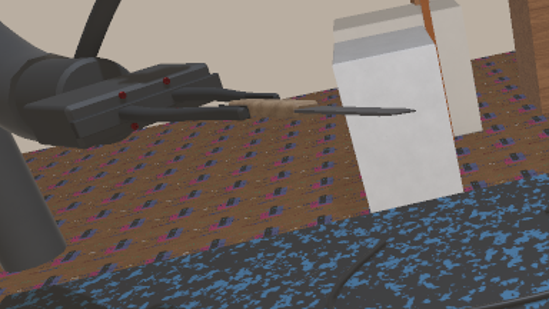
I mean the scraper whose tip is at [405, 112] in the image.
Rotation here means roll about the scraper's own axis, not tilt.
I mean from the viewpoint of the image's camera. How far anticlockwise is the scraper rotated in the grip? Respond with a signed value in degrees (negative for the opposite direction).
-12

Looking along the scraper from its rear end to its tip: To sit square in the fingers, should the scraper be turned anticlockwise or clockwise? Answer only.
clockwise

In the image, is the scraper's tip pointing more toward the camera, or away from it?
toward

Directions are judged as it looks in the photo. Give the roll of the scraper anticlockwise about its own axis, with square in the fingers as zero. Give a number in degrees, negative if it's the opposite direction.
-12

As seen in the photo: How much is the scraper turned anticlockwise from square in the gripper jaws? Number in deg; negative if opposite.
-12
